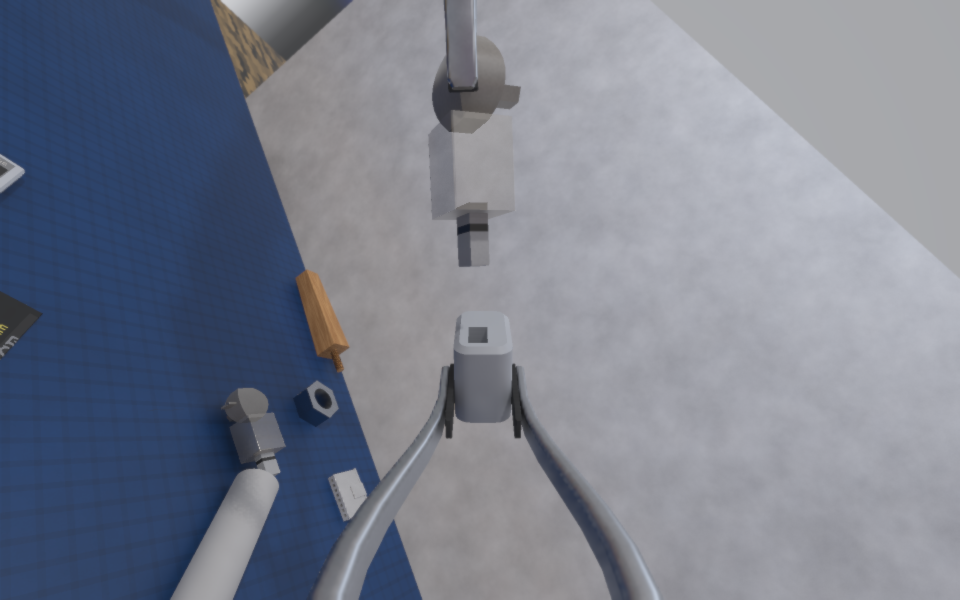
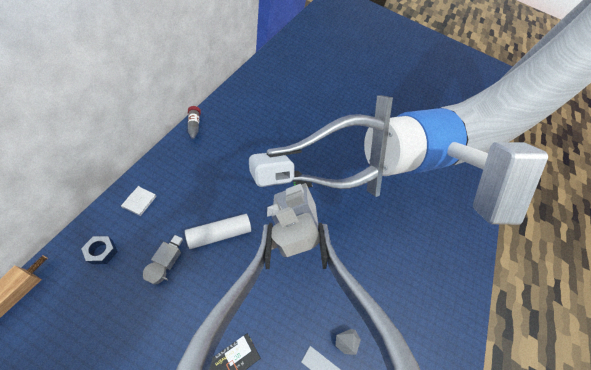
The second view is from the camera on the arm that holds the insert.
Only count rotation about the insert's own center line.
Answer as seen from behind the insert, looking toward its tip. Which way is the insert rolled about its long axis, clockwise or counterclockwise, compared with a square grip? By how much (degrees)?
Counterclockwise, 22°
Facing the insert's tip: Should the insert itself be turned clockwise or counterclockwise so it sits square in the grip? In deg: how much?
Counterclockwise, 22°
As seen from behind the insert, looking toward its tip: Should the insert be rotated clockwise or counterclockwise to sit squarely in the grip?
Clockwise
